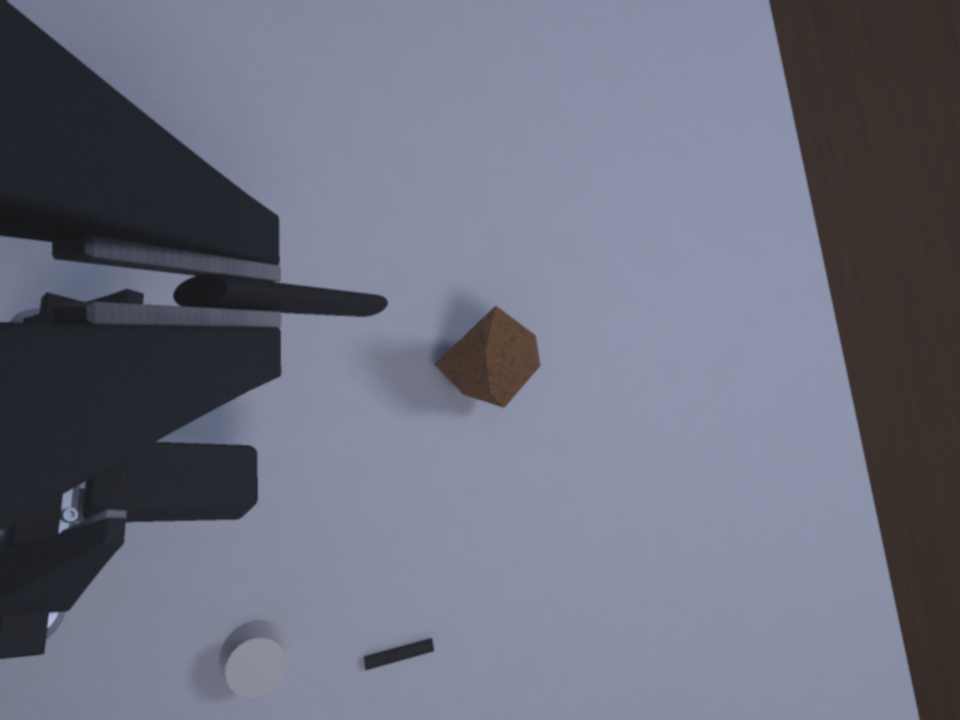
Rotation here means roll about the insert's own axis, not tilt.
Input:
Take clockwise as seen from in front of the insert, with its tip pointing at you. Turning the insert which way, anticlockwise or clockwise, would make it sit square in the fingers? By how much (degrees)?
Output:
8 deg anticlockwise
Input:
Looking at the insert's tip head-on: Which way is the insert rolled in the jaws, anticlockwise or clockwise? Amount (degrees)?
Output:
8 deg clockwise
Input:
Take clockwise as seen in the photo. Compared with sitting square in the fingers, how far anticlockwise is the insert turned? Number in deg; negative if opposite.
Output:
8
